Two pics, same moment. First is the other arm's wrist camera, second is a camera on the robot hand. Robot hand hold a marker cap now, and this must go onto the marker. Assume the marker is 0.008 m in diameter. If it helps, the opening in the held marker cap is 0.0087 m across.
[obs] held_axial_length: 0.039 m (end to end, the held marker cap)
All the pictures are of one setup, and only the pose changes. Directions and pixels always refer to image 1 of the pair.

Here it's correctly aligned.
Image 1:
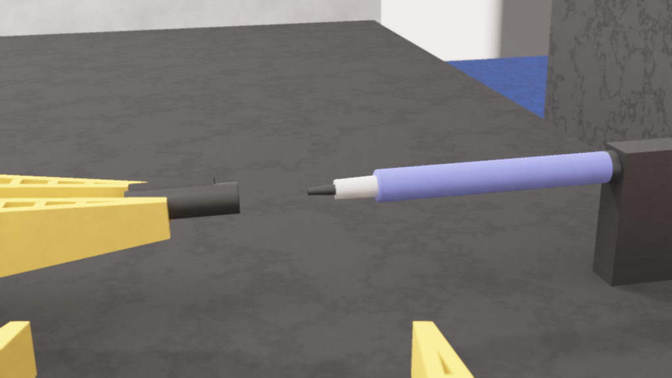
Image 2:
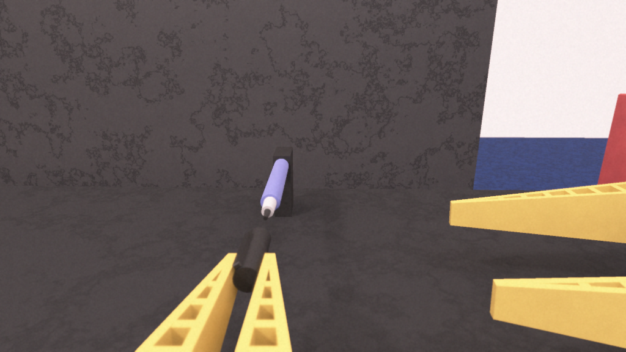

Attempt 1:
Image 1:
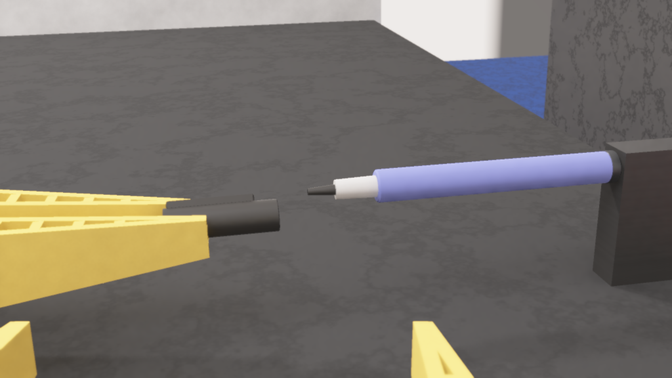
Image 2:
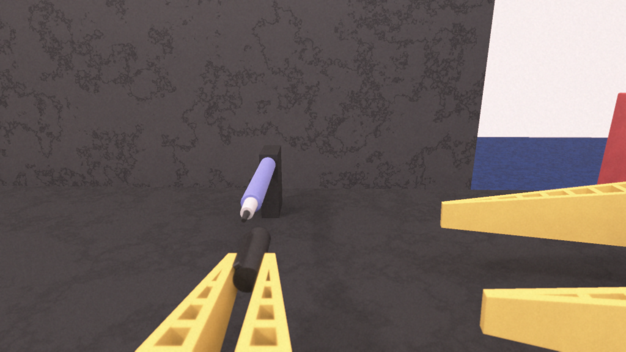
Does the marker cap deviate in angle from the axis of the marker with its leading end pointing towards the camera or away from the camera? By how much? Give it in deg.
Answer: 0 degrees

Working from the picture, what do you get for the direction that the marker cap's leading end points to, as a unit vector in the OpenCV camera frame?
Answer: [0.98, -0.09, 0.16]

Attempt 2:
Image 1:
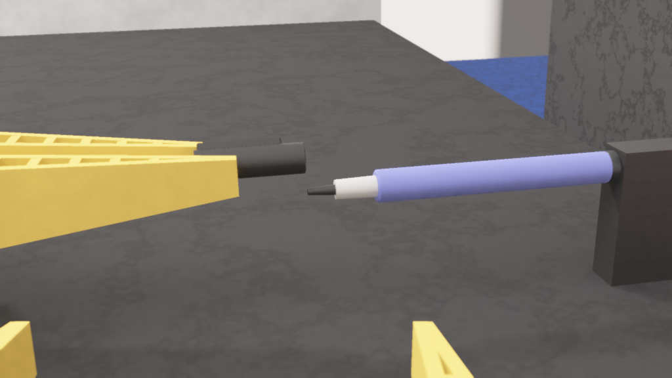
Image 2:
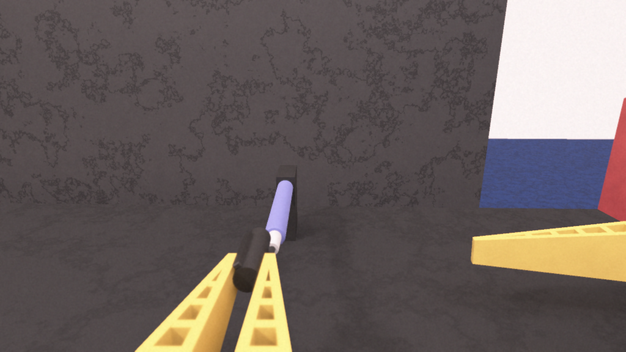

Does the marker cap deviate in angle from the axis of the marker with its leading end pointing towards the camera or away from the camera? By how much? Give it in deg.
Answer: 0 degrees

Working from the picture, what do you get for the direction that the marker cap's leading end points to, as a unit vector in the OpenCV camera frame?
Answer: [0.98, -0.08, 0.15]
